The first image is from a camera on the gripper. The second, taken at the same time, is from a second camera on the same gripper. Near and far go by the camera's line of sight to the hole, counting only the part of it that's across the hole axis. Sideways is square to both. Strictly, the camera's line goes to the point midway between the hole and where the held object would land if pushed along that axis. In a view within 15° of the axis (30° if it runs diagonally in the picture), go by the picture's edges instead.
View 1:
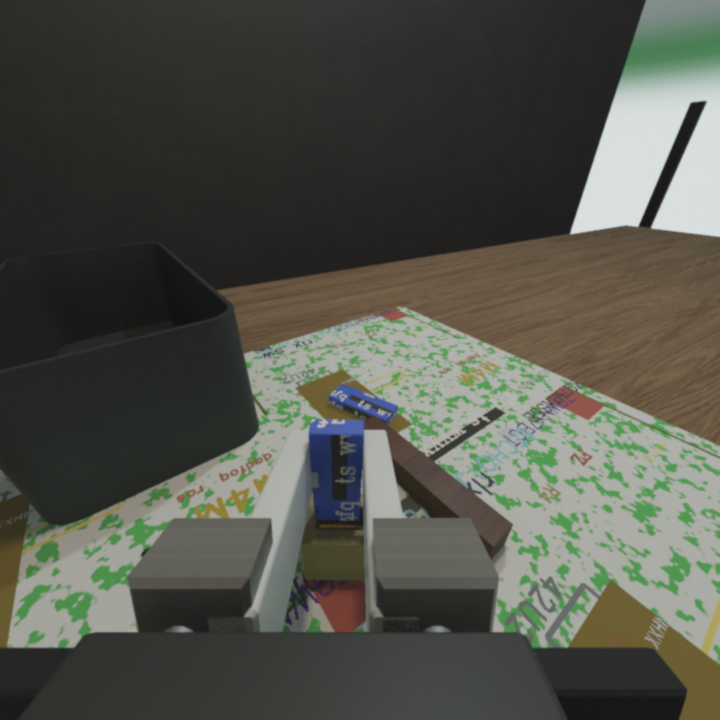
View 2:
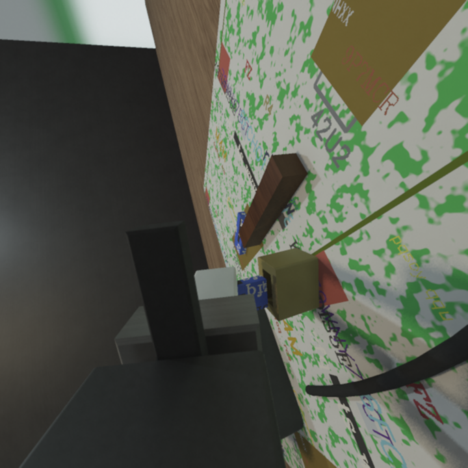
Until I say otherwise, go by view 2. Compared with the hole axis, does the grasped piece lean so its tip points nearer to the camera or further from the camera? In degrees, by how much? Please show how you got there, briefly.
If it were straight, the grasped piece would be seen about 69° from end-on
It's seen about 67° from end-on
Its rear end leans 69 - 67 = 2° nearer to the camera, so its tip points further from the camera
Final answer: further, 2°
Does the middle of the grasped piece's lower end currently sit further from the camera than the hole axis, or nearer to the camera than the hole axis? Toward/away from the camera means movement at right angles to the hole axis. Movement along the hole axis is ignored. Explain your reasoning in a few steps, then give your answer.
View 2: tip at (264, 290), hole at (267, 287)
View 1: tip at (337, 512), hole at (342, 517)
Let g be the gap along the axis, d the offset away from view 2's camera, and s the offset downward in view 2
s ≈ 1.0 mm
In view 2 it looks 2.1 mm out along the axis: 0.93 g + 0.38 d = 2.1
In view 1 it looks 1.8 mm out along the axis: 0.54 g + 0.76 d - 0.37 s = 1.8
Solving: g = 1.5 mm, d = 1.8 mm
Final answer: further
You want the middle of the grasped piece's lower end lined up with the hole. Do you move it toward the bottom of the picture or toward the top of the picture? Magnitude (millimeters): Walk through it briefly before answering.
Tip at (264, 290), hole at (267, 287)
Gap along the axis ≈ 1.6 mm
Pushed straight in, it lands at (267, 289)
Its miss has a component of 1.9 px toward the bottom of the picture
Scale that way ≈ 1.93 px/mm
Offset = 1.9 / 1.93 = 1.0 mm
Final answer: up, 1.0 mm
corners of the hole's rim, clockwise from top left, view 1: (318, 505), (368, 506), (368, 530), (315, 529)
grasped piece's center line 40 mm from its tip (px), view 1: (336, 434)
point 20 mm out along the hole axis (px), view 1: (340, 482)
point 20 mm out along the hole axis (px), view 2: (232, 297)
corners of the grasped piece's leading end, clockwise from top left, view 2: (260, 274), (266, 279), (268, 307), (262, 301)
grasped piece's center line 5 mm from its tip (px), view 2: (256, 292)
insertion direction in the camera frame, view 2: [0.94, -0.19, 0.28]
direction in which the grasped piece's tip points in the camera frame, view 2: [0.94, -0.16, 0.30]
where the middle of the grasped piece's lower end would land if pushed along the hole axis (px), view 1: (337, 514)
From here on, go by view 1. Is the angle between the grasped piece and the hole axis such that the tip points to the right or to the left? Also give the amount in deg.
left, 2°
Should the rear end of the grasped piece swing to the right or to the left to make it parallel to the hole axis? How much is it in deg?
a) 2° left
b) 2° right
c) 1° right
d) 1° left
a
